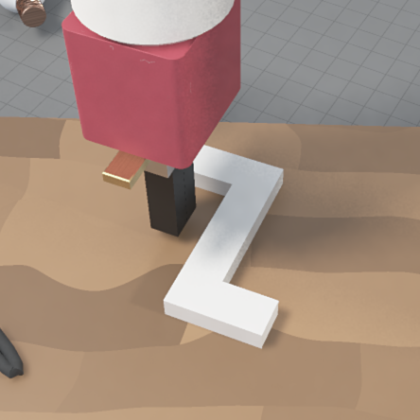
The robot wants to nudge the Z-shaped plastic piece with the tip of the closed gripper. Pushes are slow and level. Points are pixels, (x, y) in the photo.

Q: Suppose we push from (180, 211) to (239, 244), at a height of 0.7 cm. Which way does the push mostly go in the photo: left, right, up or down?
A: right

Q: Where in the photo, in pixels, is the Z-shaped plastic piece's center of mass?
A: (227, 237)

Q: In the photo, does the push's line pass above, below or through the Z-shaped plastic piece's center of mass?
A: Through it

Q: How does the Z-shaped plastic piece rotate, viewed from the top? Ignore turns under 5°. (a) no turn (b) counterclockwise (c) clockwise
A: a
